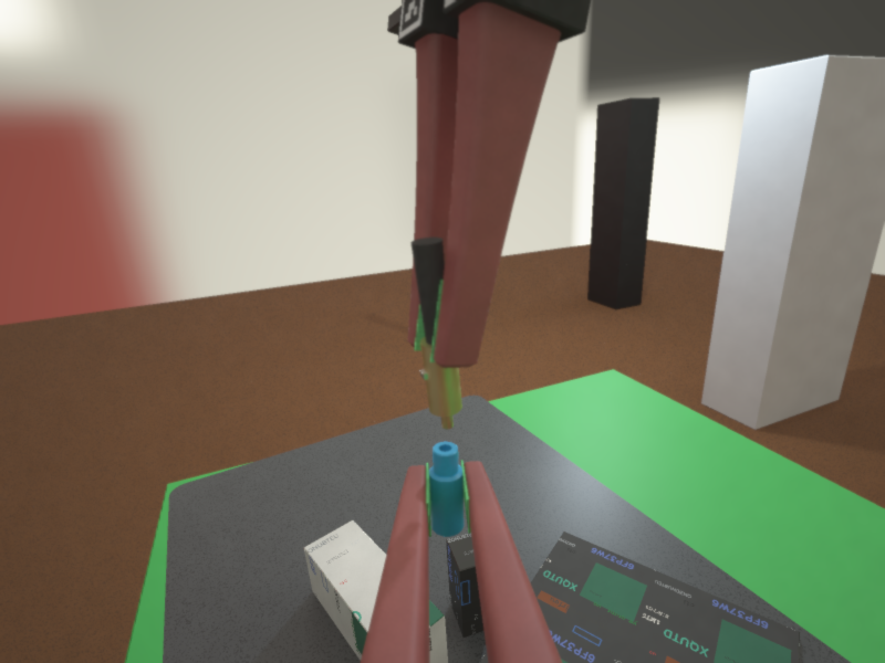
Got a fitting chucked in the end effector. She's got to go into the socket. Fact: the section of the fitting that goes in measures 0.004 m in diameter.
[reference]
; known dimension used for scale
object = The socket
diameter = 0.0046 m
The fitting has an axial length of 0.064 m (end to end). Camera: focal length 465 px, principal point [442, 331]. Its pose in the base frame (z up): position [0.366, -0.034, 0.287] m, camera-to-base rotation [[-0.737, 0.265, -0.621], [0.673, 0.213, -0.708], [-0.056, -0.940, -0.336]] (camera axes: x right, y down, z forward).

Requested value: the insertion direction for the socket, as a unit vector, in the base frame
[0.03, 0.00, -1.00]
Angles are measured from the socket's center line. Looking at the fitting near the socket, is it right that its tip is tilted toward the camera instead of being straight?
No
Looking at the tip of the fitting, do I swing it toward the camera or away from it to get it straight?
Toward
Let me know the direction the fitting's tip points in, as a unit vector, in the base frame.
[-0.08, -0.02, -1.00]
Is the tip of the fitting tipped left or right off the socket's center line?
right
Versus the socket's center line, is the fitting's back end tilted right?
no
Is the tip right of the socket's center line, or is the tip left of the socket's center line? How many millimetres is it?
right, 1 mm
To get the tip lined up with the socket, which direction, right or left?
left
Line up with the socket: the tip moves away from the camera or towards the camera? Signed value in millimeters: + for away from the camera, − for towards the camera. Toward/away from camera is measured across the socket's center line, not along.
+1
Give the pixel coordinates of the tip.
[447, 426]
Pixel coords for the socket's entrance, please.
[445, 448]
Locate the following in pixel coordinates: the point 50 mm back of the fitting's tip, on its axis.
[432, 287]
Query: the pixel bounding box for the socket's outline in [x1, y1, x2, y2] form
[438, 444, 451, 451]
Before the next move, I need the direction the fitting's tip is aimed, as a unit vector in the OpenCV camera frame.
[0.10, 0.91, 0.40]
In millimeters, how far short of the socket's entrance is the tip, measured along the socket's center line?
9 mm
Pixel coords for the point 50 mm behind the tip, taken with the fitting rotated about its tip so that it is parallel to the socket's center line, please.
[443, 282]
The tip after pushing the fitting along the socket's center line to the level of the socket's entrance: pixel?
[448, 449]
